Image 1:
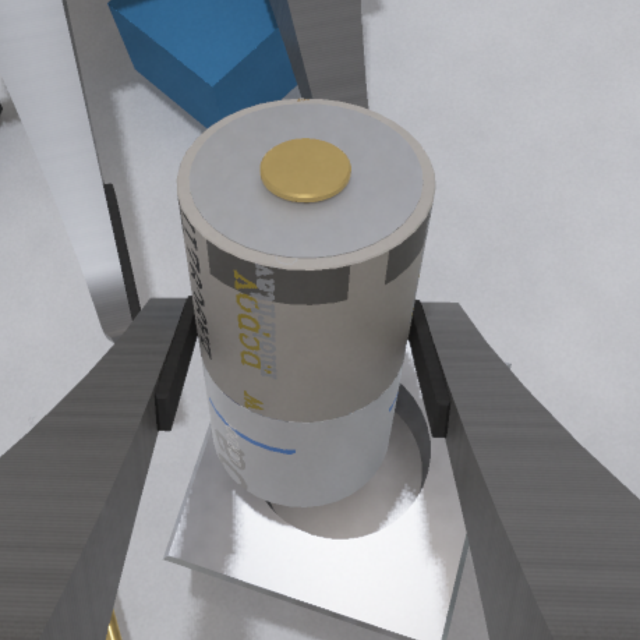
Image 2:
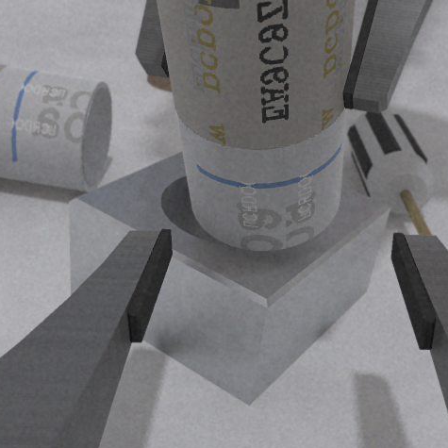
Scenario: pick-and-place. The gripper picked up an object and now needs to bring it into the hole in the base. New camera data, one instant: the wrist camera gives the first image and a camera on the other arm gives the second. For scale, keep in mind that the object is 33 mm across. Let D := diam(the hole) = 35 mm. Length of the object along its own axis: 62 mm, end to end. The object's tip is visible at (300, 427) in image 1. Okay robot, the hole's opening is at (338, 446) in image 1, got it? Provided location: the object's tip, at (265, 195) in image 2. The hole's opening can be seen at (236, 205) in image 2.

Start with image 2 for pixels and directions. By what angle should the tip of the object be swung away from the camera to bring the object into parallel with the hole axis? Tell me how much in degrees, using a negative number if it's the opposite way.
-18

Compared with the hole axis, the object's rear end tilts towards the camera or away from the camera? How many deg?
Towards, 18 degrees

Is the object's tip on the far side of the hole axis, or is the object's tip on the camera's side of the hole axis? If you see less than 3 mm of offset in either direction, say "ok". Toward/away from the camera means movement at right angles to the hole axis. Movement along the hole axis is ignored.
Camera's side

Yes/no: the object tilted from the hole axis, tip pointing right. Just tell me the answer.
Yes

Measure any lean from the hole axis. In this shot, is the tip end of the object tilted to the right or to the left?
It's tilted to the right.
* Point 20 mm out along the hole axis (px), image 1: (334, 422)
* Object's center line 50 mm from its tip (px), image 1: (304, 235)
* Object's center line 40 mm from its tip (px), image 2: (257, 34)
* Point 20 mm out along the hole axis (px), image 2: (247, 125)
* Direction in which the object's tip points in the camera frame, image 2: [0.05, 0.63, 0.77]
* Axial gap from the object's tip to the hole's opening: 6.0 mm
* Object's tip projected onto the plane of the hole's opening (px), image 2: (261, 218)
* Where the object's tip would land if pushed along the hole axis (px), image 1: (303, 434)

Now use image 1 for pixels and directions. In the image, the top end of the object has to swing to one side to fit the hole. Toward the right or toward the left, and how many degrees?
Toward the left, 5°

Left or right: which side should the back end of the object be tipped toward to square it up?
Left

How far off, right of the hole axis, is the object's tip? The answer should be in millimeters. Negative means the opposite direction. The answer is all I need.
-6.8
